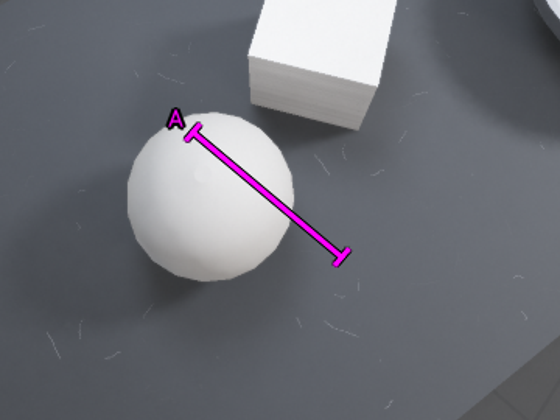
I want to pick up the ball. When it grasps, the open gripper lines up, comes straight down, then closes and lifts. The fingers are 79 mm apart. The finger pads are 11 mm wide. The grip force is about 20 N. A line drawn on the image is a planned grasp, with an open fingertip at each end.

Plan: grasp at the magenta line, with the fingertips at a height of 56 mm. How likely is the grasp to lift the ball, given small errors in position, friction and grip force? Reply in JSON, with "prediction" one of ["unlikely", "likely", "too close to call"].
{"prediction": "unlikely"}
